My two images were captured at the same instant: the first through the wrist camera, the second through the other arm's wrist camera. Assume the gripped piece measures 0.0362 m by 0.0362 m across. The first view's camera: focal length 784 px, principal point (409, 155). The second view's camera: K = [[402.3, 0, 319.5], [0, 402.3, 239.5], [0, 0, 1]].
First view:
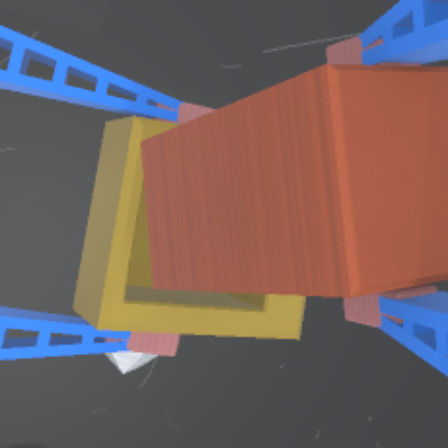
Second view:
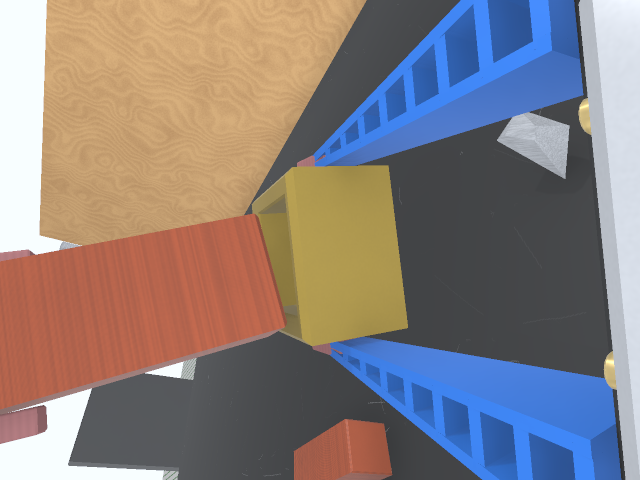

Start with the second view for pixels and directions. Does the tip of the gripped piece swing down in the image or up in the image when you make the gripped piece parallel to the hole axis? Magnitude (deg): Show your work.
Tip at (265, 279)
50 mm back along its center line: (106, 318)
If it were straight, that would be at (102, 299)
The difference has a component of 20.1 px down in the image
At about 3.33 px/mm, that's 20.1 / 3.33 = 6.0 mm
Its back end leans asin(6.0 / 50) = 7° that way, so its tip points up in the image
So: 7° down
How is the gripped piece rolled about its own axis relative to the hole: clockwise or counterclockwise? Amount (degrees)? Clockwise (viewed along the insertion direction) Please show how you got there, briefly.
Across its tip, its midline runs from (253, 234) to (278, 327)
Matched to the hole, that would run from (254, 232) to (276, 327)
So it's rolled about 13° counterclockwise
So: 13° counterclockwise
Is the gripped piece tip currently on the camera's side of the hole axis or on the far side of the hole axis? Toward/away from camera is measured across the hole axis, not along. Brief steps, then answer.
The second view: tip at (265, 279), hole at (275, 258)
The first view: tip at (214, 208), hole at (209, 234)
Let g be the gap along the axis, d the offset away from the second view's camera, and s the offset downward in the second view
s ≈ 6.9 mm
In the second view it looks 4.1 mm out along the axis: 0.97 g + 0.25 d - 0.01 s = 4.1
In the first view it looks -0.4 mm out along the axis: 0.33 g + 0.94 d - 0.1 s = -0.4
Solving: g = 4.6 mm, d = -1.3 mm
So: Camera's side
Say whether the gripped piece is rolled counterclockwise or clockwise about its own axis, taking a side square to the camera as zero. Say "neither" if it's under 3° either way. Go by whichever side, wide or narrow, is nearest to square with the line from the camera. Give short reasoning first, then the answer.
Across its tip, its midline runs from (253, 234) to (278, 327)
Square to the camera, that would run from (254, 232) to (276, 328)
So it's rolled about 10° counterclockwise
So: Counterclockwise
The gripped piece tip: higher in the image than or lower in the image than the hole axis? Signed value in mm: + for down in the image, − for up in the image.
6.9
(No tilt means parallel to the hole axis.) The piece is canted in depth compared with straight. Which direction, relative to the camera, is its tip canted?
Toward the camera
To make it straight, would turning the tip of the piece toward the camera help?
No
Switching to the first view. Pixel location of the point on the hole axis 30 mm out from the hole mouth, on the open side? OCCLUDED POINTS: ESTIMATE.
(252, 243)
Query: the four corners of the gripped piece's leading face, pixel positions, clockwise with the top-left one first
(143, 146), (267, 141), (279, 265), (156, 283)
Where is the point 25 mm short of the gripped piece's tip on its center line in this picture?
(257, 201)
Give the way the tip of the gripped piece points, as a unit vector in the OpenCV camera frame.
[-0.59, 0.12, 0.80]
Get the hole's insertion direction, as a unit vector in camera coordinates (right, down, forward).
[-0.54, 0.01, 0.84]
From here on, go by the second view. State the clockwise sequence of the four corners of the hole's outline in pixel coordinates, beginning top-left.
(258, 214), (284, 196), (297, 316), (268, 308)
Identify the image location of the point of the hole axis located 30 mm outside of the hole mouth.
(186, 267)
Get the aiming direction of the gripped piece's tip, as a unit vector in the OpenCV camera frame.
[0.92, -0.21, 0.32]
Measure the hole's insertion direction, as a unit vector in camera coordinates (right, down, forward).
[0.93, -0.08, 0.36]
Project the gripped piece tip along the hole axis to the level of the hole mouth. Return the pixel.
(278, 278)
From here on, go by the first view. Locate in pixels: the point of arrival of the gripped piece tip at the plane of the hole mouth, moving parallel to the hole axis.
(208, 207)
